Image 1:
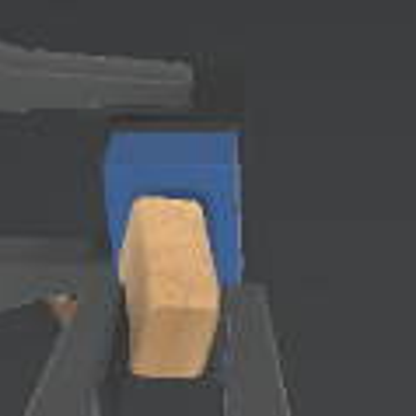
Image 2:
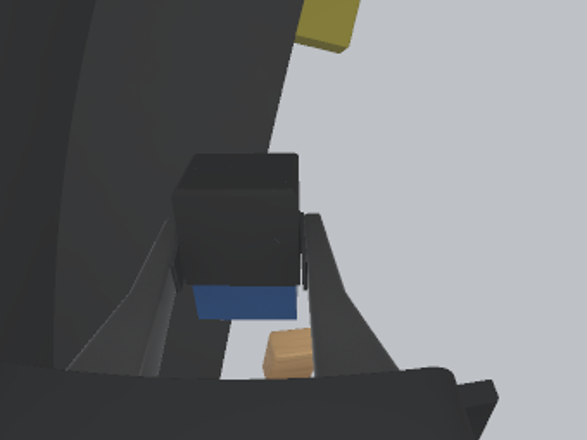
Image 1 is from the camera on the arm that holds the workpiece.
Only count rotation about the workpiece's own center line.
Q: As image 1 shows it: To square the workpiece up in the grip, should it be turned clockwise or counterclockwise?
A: counterclockwise

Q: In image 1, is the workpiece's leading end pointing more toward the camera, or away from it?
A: away
